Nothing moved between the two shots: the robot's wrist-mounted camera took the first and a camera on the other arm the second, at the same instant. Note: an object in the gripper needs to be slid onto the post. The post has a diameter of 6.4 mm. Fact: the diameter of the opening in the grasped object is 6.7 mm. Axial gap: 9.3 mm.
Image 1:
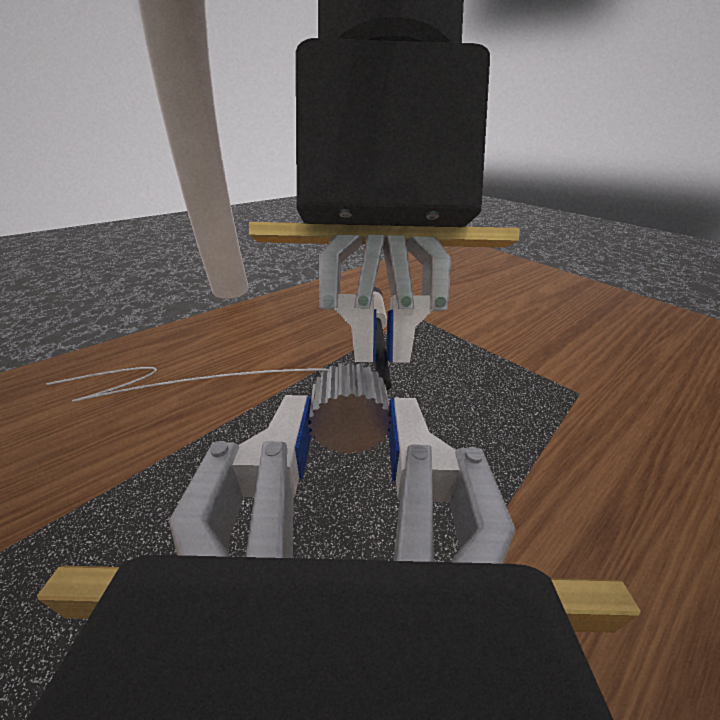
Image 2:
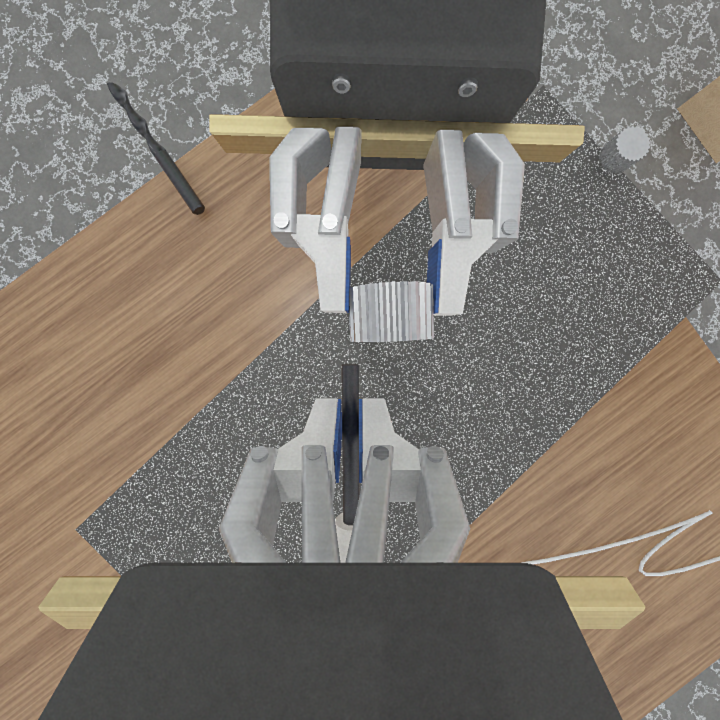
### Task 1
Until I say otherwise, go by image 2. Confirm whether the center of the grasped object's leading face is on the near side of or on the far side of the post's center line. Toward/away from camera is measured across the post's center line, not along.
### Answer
Near side
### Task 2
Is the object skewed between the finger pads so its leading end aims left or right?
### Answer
Right
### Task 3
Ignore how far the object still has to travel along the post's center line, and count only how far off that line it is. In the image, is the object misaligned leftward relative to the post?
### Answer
No
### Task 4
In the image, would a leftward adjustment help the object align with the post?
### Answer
Yes
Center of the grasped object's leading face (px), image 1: (349, 393)
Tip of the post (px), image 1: (384, 385)
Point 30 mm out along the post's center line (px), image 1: (390, 440)
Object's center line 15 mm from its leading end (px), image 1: (350, 420)
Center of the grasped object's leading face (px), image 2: (391, 339)
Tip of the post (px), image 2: (350, 364)
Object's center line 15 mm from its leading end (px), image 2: (390, 296)
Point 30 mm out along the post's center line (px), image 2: (349, 280)
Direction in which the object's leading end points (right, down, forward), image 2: [0.04, 0.99, 0.11]
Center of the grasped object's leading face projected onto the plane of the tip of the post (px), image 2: (391, 365)
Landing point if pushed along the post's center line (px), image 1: (349, 378)
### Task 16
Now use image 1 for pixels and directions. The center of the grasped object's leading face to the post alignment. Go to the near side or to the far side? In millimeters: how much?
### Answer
Far side, 5 mm
